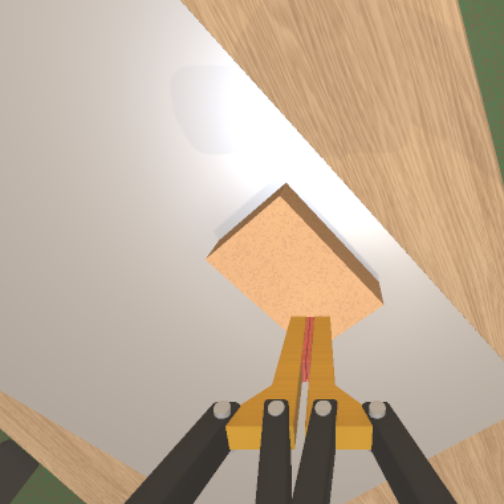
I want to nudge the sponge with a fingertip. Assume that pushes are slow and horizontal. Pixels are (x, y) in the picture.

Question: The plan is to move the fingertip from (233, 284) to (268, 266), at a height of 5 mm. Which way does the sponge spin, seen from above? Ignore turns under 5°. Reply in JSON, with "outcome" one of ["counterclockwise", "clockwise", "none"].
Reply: {"outcome": "clockwise"}
